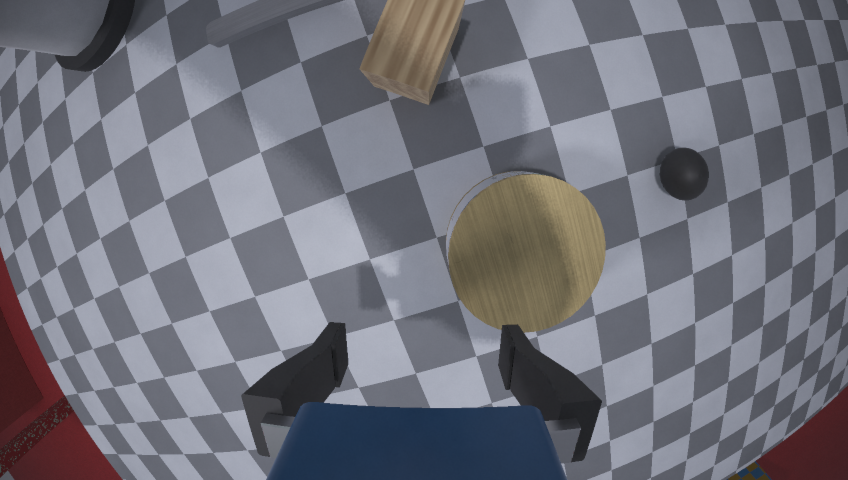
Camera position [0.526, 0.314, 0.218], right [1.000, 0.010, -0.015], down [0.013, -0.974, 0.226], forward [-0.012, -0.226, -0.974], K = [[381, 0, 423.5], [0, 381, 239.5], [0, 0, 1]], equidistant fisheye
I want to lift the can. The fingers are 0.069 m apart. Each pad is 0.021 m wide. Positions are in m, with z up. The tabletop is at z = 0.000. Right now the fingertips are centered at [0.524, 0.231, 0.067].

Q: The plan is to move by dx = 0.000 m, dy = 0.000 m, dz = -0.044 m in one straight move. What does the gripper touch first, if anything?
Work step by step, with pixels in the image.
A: Path of the gripper's tip: [423, 346] to [424, 307]
Height above the table: 0.067 m to 0.024 m
After 0.034 m, a finger hits the can at [493, 297].
Answer: The can

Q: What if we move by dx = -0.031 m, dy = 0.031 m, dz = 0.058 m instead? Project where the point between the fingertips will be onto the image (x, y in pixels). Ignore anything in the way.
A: [310, 344]

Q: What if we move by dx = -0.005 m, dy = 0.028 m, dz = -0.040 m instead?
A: [414, 260]

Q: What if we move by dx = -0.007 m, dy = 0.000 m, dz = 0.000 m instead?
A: [406, 345]

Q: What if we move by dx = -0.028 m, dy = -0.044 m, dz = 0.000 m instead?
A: [366, 419]
